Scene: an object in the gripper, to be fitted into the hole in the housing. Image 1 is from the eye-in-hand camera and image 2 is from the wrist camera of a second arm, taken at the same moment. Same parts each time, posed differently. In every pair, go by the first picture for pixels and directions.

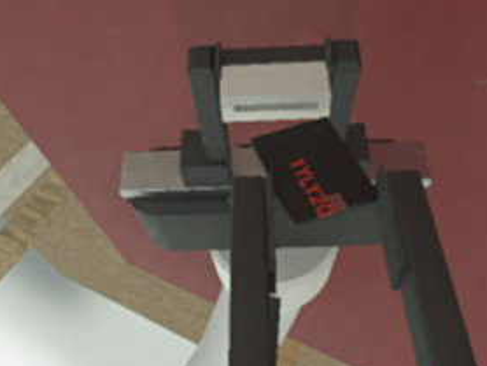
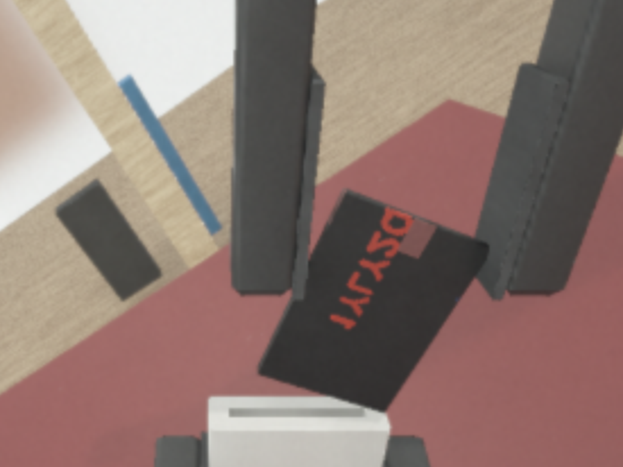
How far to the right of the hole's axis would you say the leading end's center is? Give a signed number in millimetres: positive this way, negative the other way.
3.2

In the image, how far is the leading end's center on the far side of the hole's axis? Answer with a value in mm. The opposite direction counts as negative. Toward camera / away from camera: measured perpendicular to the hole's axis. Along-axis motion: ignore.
2.8

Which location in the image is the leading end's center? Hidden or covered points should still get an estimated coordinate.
[288, 128]

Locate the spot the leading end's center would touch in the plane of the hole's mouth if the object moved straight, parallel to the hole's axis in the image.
[286, 113]

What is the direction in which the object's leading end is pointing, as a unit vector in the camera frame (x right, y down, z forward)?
[-0.35, -0.71, 0.62]

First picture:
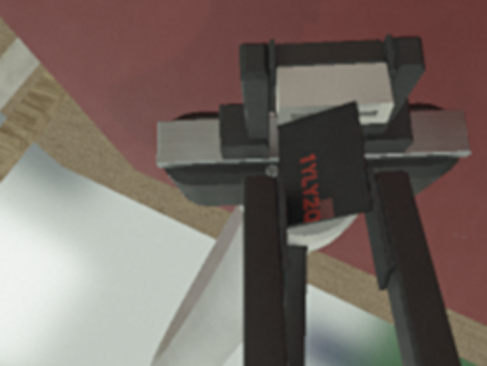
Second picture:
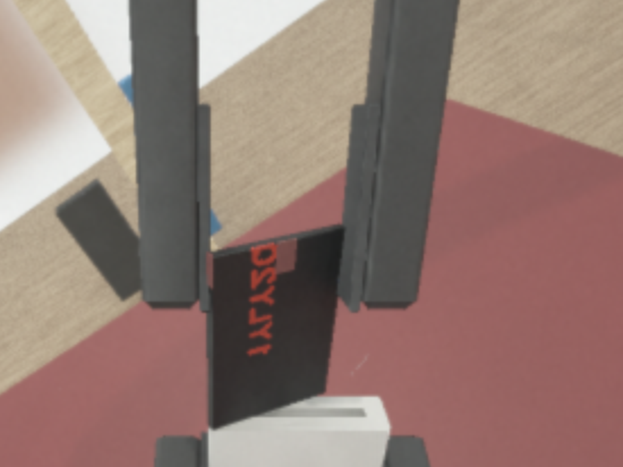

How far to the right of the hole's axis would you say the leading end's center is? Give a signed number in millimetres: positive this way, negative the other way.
-5.0

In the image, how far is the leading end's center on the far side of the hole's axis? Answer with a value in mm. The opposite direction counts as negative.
-1.7

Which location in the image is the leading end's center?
[316, 114]

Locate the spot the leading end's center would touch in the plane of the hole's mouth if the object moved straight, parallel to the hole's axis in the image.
[316, 113]

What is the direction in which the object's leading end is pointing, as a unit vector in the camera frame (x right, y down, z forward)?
[-0.02, -0.89, 0.46]

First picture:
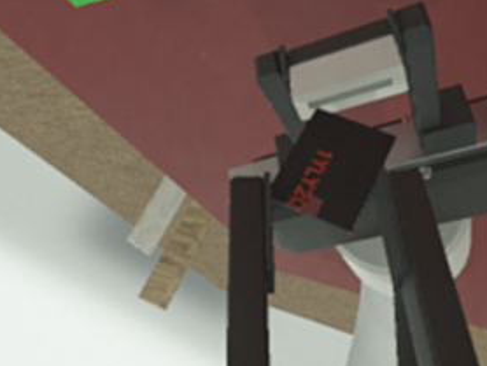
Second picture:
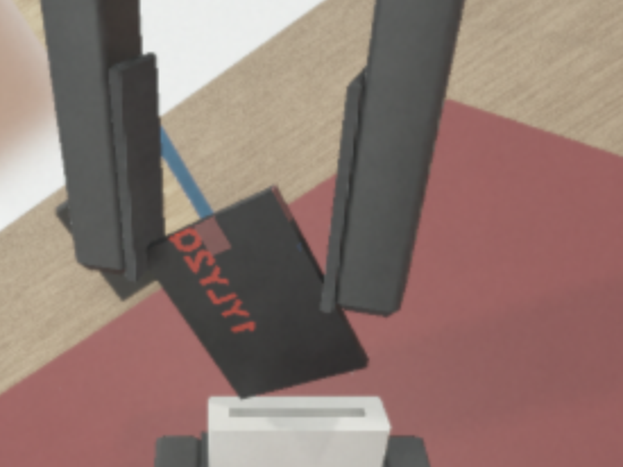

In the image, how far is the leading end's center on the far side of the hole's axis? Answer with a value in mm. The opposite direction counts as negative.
3.0

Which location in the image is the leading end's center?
[355, 122]

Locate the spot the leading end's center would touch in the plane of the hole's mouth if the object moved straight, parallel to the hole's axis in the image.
[351, 101]

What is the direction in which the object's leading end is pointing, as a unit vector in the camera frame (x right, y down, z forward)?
[0.48, -0.77, 0.42]

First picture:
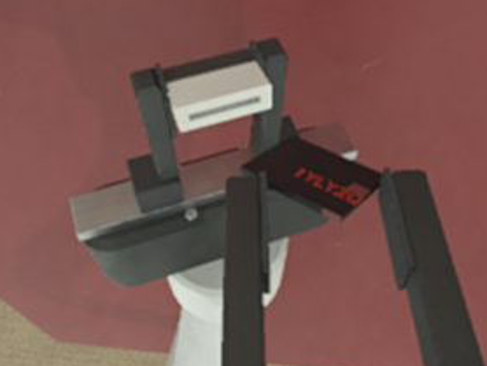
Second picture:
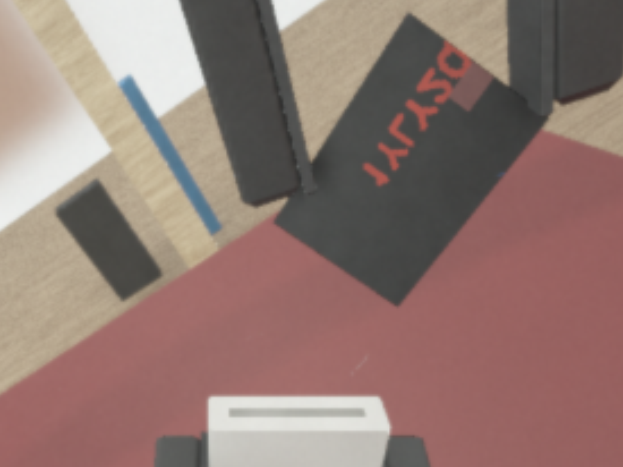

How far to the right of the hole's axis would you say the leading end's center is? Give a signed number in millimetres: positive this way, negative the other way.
4.9

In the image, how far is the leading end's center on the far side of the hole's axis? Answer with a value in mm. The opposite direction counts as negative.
-1.7

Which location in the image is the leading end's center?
[266, 152]

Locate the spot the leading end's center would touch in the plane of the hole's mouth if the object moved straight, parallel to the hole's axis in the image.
[237, 97]

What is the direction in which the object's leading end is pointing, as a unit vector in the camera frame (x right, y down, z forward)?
[-0.76, -0.38, 0.53]

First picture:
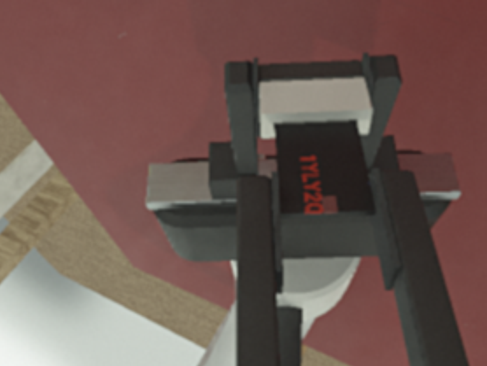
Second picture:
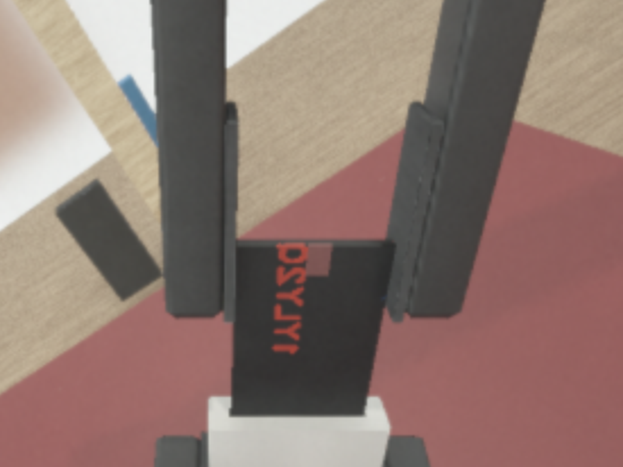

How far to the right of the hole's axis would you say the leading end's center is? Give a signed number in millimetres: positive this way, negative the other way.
0.0

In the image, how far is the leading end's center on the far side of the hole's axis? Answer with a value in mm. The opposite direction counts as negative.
0.0

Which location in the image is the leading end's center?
[315, 124]

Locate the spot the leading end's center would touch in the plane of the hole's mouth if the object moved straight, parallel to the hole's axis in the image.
[315, 124]

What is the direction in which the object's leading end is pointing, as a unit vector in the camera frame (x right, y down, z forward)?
[-0.01, -0.77, 0.64]
